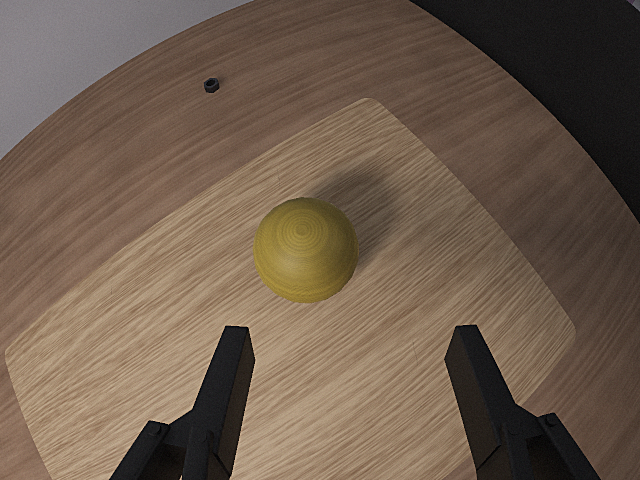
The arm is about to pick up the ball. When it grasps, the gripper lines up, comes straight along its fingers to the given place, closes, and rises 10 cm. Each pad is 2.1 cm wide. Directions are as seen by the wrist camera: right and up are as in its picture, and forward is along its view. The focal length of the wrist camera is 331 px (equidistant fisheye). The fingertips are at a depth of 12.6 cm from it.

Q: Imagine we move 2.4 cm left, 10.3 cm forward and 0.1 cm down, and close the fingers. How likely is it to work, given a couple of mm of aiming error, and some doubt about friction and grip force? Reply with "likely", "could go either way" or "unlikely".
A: unlikely

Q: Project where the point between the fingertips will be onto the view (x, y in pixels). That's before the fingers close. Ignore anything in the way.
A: [304, 302]

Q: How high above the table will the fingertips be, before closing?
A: 2.0 cm
